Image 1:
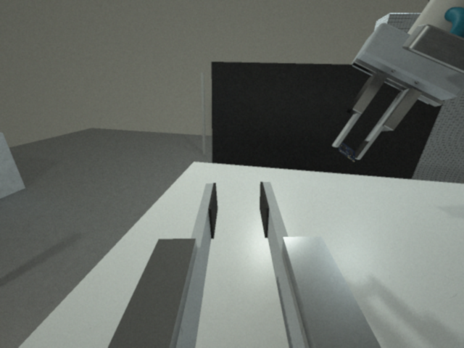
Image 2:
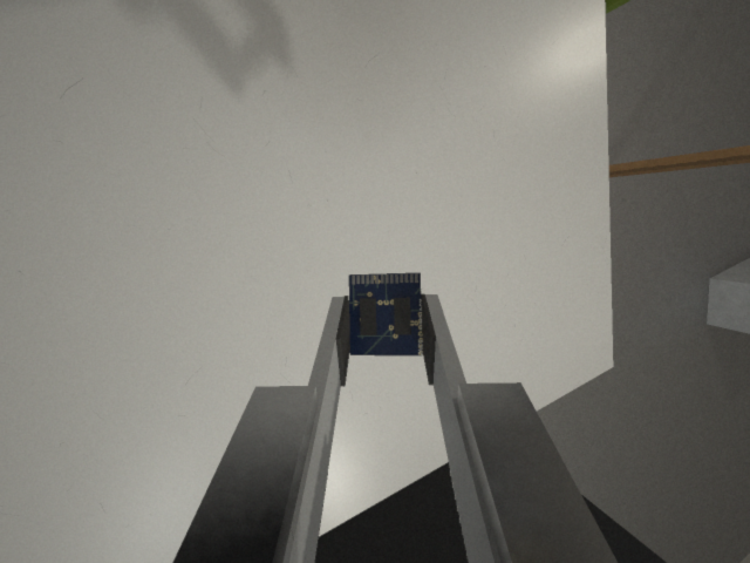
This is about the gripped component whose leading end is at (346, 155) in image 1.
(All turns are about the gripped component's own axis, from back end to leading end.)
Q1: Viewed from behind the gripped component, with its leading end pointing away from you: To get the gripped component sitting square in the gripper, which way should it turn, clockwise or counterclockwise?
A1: Clockwise

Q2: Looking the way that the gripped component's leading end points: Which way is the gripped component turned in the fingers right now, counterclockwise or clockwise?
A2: Counterclockwise

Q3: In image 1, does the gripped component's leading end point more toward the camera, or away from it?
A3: Toward
